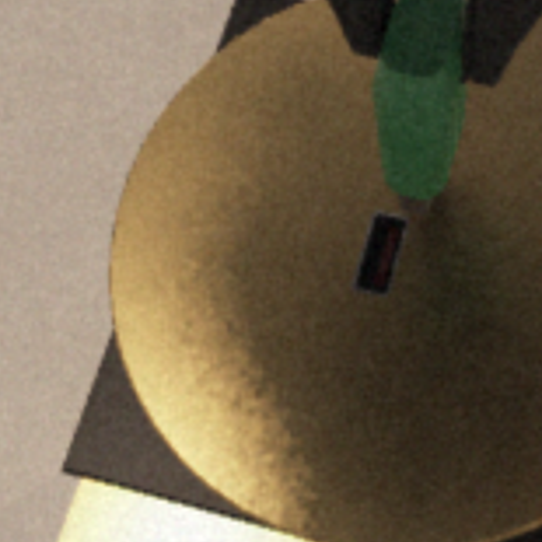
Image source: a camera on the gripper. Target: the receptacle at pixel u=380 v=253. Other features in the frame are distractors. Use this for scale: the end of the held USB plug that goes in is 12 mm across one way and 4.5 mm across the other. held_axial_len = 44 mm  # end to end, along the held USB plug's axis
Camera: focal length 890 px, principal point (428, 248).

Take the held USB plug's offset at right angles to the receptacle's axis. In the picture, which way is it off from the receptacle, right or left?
right

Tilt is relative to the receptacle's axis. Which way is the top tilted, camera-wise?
Toward the camera.

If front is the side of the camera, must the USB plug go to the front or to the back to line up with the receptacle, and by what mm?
To the front, 8 mm.

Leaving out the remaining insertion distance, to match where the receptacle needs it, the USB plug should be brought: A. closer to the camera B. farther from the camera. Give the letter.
A

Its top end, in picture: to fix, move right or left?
left

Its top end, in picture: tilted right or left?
right
